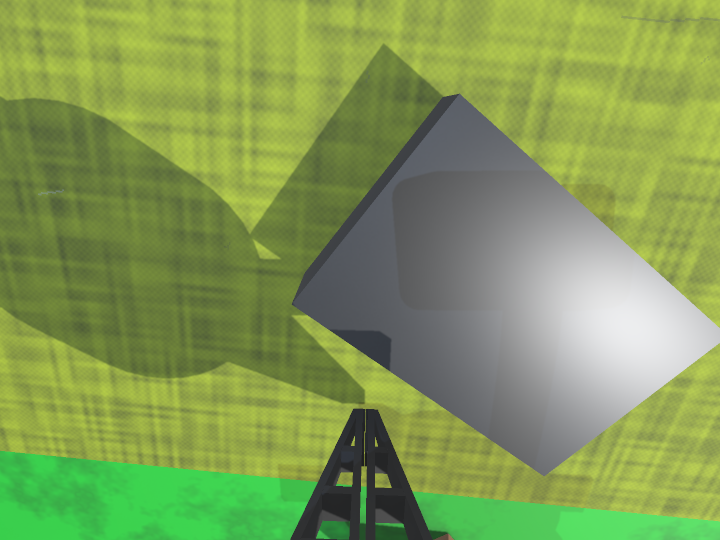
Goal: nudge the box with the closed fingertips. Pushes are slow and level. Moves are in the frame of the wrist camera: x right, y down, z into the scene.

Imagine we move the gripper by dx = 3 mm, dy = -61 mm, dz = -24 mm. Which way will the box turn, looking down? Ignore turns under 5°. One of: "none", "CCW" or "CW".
CW
